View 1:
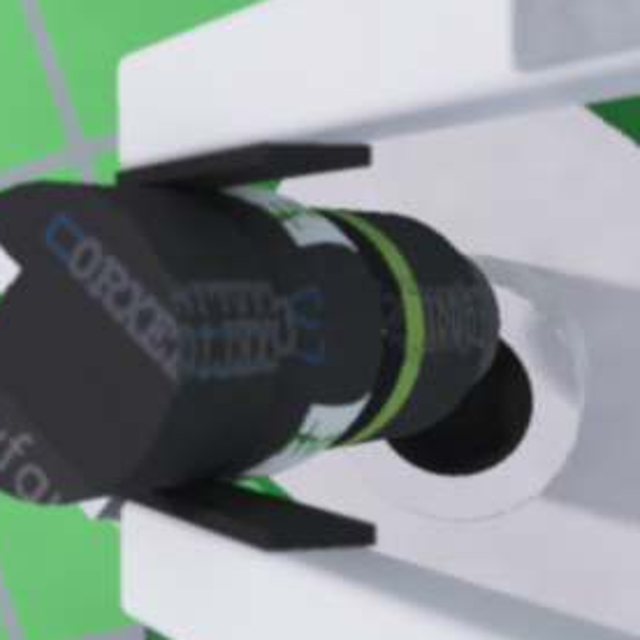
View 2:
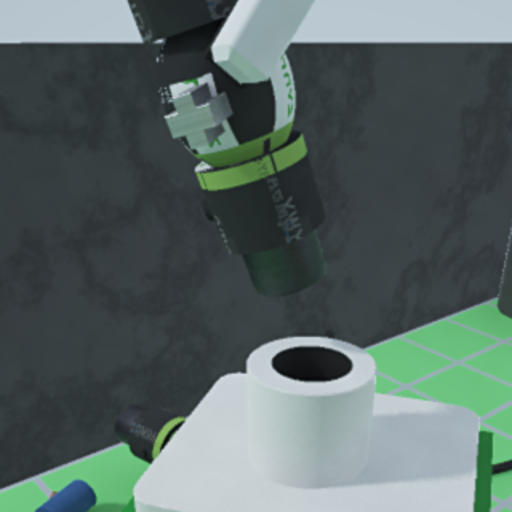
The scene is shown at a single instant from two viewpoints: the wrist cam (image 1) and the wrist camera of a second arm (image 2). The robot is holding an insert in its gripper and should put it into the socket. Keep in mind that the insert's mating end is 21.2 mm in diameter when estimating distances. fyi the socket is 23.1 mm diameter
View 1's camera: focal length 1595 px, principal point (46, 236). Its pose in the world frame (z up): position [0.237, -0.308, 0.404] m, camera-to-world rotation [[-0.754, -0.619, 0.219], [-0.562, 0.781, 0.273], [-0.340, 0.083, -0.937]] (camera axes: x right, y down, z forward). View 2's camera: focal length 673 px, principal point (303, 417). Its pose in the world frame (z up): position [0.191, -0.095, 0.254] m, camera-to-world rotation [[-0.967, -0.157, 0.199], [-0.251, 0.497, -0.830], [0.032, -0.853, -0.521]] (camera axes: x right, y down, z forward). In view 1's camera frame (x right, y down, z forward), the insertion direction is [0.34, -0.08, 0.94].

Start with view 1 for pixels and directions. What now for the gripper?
Swing the insert's tail end 18° right and 5° down in the image, pivoting on its tip. Shift the insert 1.4 mm right and 13.8 mm down in the image. Then push it straight in.
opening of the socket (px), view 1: (450, 398)
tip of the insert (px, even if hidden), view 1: (426, 322)
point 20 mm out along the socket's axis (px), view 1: (434, 425)
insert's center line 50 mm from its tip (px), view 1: (229, 332)
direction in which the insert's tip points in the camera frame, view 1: [0.61, 0.02, 0.79]
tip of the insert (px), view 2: (291, 280)
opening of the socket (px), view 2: (312, 363)
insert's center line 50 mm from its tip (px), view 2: (228, 93)
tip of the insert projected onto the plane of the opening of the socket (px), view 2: (289, 344)
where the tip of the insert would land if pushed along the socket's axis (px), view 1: (442, 303)
